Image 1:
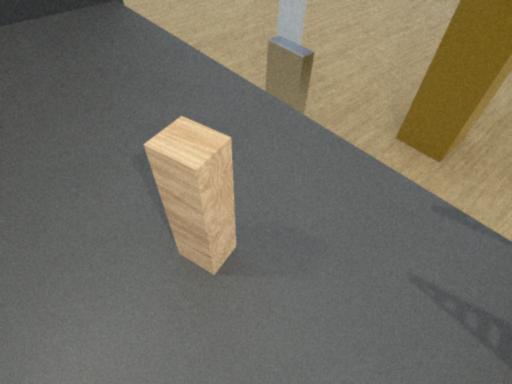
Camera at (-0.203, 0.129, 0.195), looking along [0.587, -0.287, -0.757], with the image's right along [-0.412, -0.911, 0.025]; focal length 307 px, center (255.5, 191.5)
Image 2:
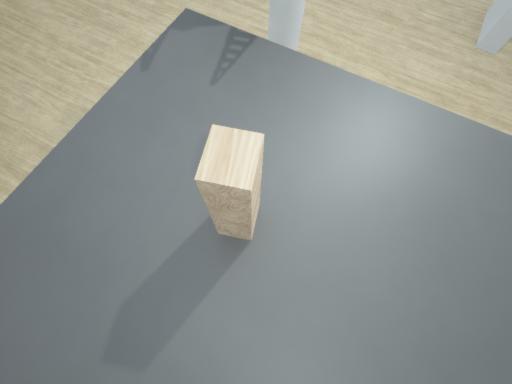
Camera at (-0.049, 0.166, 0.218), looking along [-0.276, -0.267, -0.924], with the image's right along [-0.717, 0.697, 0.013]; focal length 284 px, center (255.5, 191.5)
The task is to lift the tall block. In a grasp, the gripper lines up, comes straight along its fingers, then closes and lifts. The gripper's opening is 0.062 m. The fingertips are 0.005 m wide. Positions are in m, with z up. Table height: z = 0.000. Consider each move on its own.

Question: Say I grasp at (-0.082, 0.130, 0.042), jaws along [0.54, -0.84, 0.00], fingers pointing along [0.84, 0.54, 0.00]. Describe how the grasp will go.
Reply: It's held firmly, and lifts cleanly.

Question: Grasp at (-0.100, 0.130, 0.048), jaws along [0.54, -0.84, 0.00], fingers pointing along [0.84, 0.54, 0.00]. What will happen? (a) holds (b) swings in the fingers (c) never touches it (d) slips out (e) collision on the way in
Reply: e

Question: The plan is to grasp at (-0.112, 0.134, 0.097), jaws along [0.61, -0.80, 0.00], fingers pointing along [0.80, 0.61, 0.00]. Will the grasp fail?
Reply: Yes.
